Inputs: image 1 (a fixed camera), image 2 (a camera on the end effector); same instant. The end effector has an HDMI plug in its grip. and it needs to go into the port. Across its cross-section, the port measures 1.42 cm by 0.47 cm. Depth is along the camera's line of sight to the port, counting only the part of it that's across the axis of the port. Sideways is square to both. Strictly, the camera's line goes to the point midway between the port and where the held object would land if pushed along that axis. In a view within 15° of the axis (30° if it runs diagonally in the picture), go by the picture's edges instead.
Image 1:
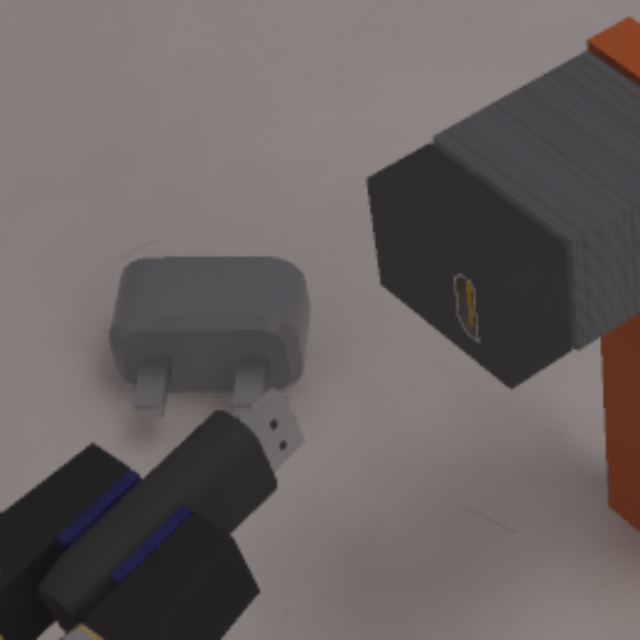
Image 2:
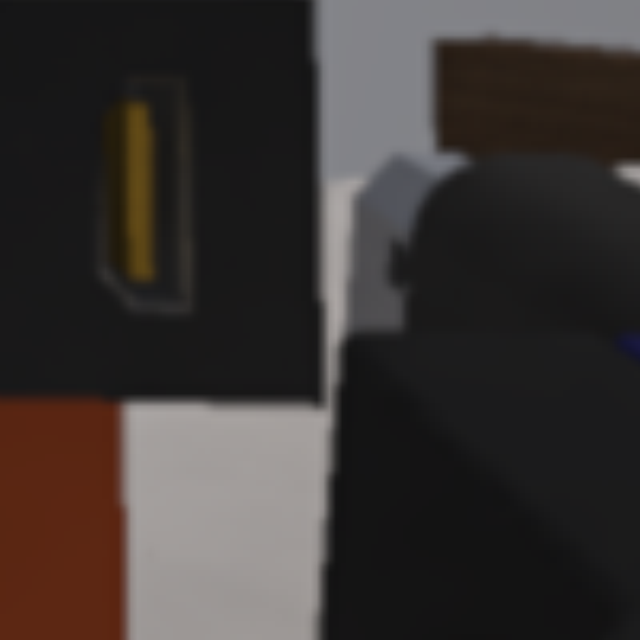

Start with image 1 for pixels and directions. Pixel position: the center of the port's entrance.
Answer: (466, 305)

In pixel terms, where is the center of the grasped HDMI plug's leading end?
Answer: (286, 411)

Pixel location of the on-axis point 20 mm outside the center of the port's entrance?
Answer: (376, 361)

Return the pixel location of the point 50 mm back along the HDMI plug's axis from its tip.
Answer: (67, 622)

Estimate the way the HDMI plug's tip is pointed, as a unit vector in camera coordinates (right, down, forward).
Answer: [0.58, -0.68, 0.45]

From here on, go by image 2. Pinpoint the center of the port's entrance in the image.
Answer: (142, 193)

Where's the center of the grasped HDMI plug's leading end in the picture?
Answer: (391, 296)

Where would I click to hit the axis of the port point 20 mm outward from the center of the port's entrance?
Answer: (247, 249)

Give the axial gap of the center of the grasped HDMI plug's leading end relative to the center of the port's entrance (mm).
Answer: 39 mm

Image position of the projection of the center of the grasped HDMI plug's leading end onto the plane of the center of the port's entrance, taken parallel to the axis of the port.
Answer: (147, 174)

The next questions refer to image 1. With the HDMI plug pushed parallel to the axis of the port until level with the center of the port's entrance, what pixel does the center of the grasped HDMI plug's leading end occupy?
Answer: (466, 301)

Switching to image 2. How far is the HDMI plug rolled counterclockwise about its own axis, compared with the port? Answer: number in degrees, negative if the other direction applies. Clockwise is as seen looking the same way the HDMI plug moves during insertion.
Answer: -1

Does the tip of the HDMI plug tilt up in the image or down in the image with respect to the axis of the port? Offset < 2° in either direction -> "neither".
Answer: up

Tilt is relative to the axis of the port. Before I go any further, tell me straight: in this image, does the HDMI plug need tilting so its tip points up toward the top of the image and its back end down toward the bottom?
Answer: No

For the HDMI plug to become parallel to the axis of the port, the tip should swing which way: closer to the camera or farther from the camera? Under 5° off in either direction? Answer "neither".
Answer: farther
